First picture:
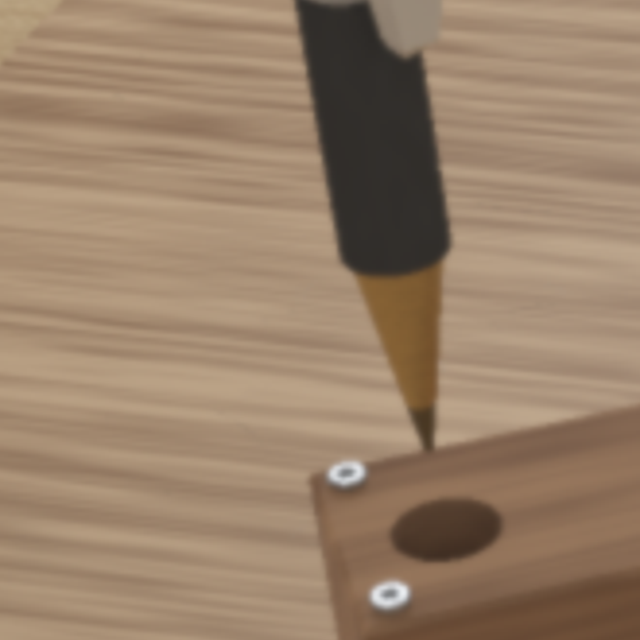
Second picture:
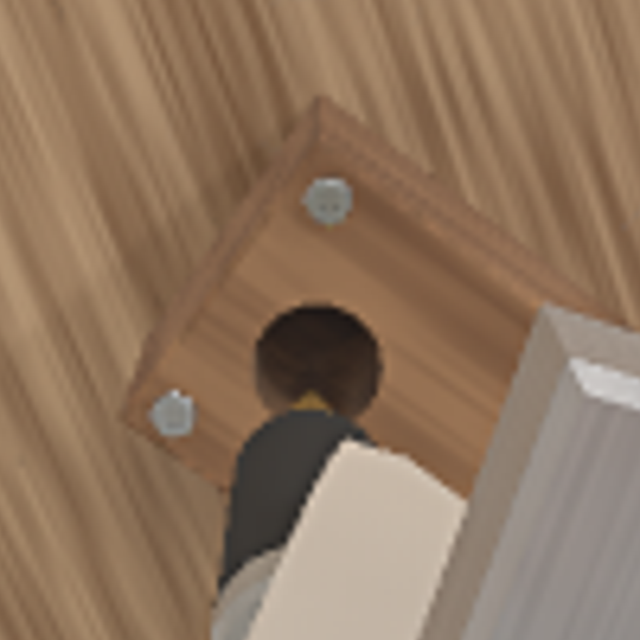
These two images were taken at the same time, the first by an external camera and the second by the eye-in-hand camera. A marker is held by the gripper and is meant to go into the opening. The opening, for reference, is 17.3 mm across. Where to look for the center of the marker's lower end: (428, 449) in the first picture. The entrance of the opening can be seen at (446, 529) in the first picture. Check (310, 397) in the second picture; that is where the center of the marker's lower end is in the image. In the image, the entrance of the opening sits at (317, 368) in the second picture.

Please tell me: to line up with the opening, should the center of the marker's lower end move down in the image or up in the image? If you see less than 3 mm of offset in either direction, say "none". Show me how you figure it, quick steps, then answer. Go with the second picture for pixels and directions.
Leading end at (310, 397), opening at (317, 368)
Gap along the axis ≈ 15.2 mm
Pushed straight in, it lands at (311, 366)
Its miss has a component of 1.8 px up in the image
Scale that way ≈ 7.44 px/mm
Offset = 1.8 / 7.44 = 0.2 mm
Final answer: none
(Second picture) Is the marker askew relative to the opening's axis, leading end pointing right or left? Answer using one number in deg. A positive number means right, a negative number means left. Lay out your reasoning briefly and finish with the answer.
Leading end at (310, 397)
30 mm back along its center line: (309, 469)
If it were straight, that would be at (308, 471)
The difference has a component of 0.8 px right
At about 9.09 px/mm, that's 0.8 / 9.09 = 0.1 mm
Its rear end leans asin(0.1 / 30) = 0° that way
Final answer: 0
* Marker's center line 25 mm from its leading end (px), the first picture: (405, 306)
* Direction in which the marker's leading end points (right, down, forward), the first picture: [0.05, 0.81, 0.59]
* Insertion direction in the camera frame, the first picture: [0.04, 0.80, 0.60]
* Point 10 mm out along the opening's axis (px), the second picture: (316, 388)
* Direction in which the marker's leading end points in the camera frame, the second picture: [0.00, -0.38, 0.93]
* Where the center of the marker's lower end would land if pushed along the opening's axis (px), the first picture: (442, 531)
